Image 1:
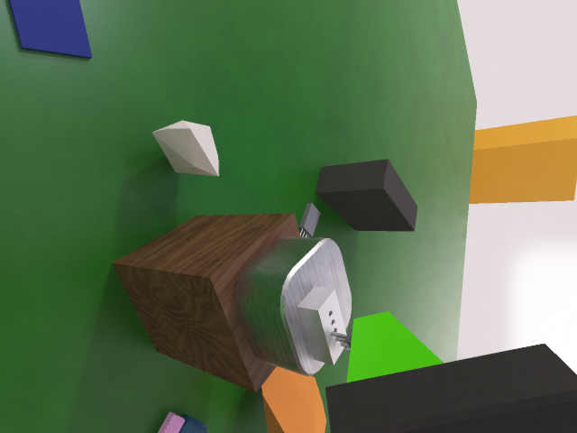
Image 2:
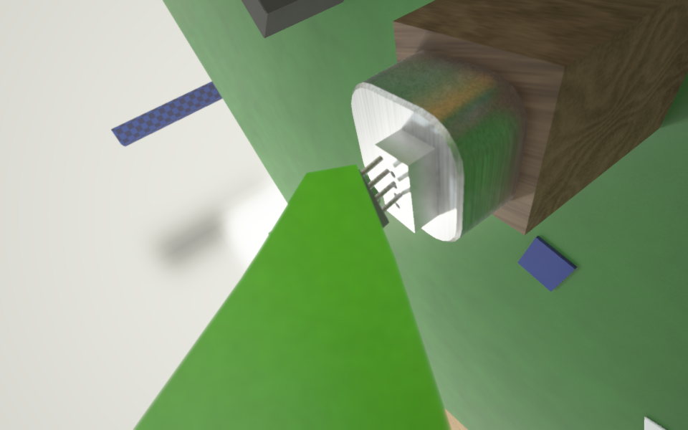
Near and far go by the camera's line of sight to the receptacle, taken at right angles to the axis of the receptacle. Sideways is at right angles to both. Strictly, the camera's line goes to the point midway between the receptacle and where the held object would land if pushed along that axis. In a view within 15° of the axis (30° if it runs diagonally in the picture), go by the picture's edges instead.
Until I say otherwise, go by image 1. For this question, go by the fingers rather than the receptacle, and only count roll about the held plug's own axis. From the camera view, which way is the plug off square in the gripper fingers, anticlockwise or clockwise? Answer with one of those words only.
anticlockwise
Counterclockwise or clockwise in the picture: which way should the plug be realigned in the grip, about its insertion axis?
clockwise
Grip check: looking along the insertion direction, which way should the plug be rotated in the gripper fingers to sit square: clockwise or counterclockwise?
Clockwise
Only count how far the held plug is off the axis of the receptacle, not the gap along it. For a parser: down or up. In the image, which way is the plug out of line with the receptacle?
down
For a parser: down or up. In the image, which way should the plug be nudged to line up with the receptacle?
up
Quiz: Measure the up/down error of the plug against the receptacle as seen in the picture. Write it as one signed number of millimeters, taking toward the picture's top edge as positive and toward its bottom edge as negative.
-4.1 mm
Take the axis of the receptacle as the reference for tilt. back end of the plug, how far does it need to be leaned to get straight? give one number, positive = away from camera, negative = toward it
+7°
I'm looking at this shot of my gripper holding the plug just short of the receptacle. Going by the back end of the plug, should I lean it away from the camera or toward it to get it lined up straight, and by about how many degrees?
Away from the camera, 7°
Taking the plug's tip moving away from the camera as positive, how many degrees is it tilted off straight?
7°
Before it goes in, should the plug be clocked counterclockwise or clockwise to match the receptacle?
clockwise
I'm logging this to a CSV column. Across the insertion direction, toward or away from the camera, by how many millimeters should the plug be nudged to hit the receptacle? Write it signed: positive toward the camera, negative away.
3.6
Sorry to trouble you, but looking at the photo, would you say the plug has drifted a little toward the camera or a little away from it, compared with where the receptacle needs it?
away
